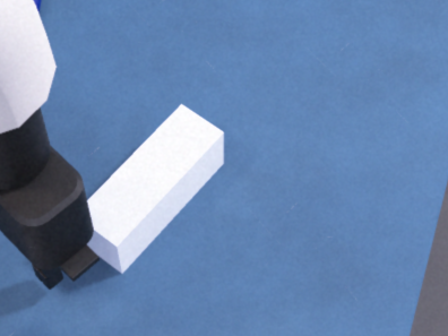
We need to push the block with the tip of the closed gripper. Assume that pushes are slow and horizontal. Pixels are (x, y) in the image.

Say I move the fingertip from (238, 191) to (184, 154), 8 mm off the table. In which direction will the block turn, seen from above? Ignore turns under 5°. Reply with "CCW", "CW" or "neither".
CCW
